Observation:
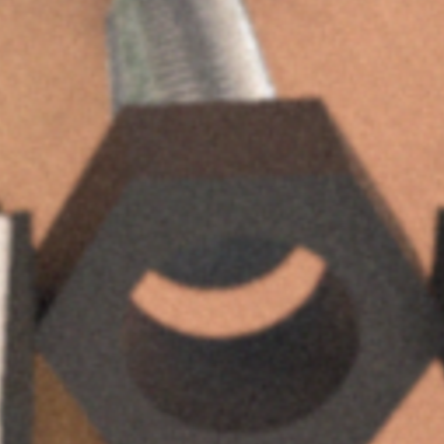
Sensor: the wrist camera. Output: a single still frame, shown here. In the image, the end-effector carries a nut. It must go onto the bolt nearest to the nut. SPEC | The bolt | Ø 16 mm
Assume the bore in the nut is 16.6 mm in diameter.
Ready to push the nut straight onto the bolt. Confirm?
Yes. It's lined up and straight, so push it straight on.

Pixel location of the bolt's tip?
[215, 215]

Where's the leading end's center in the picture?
[219, 246]

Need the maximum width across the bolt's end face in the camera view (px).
178

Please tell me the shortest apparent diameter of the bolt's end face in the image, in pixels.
153

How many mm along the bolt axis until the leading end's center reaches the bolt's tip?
5.3 mm

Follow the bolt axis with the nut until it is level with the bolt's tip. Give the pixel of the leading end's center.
[213, 215]

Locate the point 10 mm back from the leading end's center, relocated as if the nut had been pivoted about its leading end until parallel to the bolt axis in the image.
[233, 312]

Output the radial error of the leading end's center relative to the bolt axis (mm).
0.2
